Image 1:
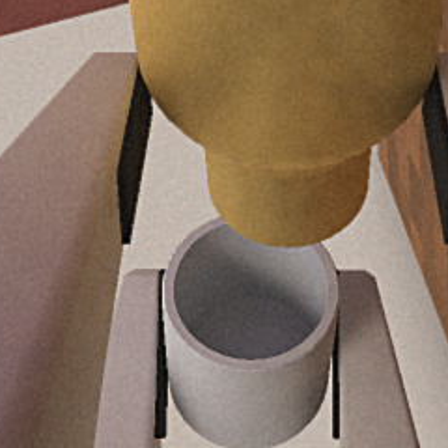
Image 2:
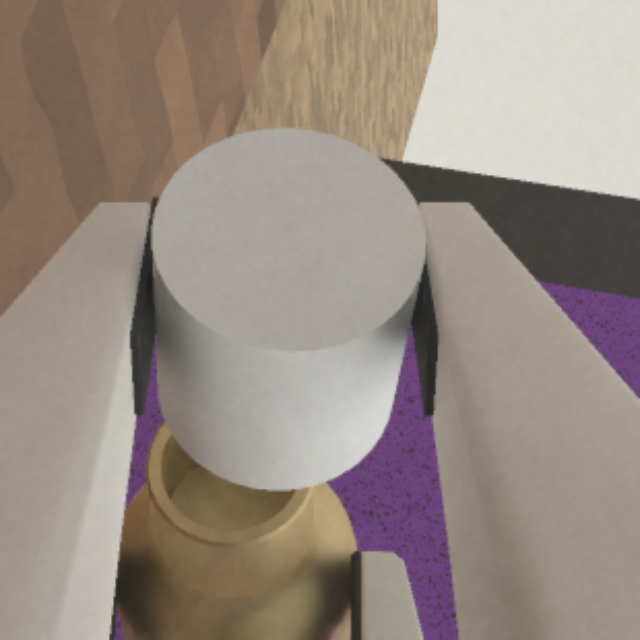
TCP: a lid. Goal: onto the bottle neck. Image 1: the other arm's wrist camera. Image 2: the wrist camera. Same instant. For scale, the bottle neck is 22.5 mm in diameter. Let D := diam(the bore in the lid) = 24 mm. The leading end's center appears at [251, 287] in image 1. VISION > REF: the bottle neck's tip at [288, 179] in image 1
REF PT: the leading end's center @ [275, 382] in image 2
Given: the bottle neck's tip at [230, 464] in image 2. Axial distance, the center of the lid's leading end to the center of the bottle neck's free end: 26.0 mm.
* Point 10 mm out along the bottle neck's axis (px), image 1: [288, 217]
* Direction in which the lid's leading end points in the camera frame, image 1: [0.04, -0.66, -0.75]
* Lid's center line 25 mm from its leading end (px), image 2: [286, 258]
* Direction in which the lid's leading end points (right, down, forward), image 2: [-0.05, 0.64, 0.77]
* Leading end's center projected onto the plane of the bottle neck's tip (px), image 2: [274, 482]
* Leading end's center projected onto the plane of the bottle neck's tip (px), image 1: [246, 193]
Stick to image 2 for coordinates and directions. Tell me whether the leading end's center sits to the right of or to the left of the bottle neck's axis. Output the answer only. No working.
Right
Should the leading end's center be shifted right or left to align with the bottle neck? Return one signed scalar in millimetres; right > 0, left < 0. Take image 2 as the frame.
-5.7
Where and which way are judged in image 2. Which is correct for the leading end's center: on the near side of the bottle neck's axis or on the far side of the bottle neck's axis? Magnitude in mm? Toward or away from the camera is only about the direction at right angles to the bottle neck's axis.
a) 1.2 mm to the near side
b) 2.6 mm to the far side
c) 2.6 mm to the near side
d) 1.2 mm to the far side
c
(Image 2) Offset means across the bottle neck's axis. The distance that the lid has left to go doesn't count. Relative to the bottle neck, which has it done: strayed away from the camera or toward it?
toward
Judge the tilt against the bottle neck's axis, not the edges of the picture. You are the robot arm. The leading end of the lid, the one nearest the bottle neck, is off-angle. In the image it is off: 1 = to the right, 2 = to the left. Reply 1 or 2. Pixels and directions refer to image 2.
2
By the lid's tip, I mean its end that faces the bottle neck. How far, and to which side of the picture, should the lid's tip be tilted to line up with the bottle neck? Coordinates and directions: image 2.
2.3° to the right
